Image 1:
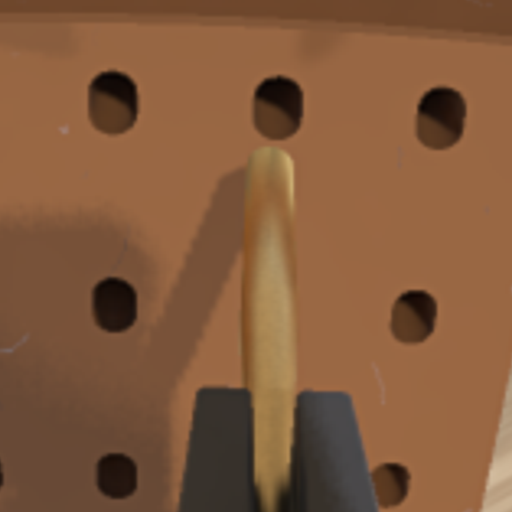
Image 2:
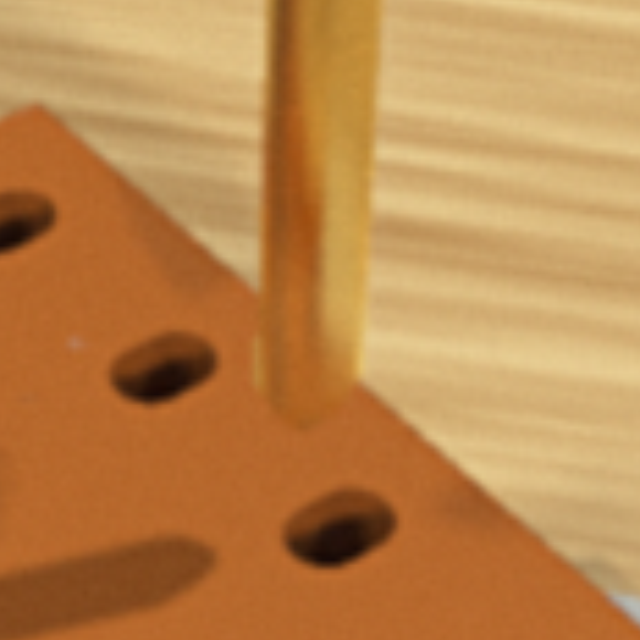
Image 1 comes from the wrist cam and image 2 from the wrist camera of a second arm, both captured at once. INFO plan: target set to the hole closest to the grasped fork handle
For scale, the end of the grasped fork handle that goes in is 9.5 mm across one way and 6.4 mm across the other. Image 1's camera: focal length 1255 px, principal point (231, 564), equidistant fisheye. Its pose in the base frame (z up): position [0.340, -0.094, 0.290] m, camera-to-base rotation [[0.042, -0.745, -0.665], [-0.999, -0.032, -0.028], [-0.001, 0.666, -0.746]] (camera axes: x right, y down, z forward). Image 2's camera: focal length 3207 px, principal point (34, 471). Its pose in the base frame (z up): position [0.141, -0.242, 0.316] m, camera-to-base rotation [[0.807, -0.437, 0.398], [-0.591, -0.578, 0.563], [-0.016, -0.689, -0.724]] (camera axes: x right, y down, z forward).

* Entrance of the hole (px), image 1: (277, 108)
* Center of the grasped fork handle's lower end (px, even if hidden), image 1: (269, 166)
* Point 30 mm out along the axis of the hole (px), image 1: (285, 189)
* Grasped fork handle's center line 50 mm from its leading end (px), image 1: (269, 353)
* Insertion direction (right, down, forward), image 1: [0.00, -0.67, 0.75]
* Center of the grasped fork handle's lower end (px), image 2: (309, 408)
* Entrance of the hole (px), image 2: (339, 527)
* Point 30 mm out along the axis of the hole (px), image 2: (358, 274)
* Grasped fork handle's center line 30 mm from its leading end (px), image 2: (319, 127)
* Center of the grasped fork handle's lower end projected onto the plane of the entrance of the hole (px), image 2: (301, 533)
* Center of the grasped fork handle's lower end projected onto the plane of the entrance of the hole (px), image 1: (266, 126)
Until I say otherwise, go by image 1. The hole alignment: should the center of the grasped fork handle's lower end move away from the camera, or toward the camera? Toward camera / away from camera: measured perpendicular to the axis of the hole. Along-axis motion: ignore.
Toward
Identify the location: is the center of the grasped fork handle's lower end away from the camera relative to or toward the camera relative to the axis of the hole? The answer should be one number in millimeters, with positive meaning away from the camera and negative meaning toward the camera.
3
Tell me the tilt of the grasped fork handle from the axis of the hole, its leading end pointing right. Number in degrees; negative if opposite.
1
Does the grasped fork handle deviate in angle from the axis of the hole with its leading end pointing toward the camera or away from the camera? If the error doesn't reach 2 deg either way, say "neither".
neither
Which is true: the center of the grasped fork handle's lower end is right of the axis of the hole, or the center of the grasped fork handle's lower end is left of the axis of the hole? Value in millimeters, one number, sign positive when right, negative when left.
-2
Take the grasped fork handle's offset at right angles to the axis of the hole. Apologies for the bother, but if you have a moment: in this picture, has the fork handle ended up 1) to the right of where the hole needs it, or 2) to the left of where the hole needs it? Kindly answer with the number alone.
2
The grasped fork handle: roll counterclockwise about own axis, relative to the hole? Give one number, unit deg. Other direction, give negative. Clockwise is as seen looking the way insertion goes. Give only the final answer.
2
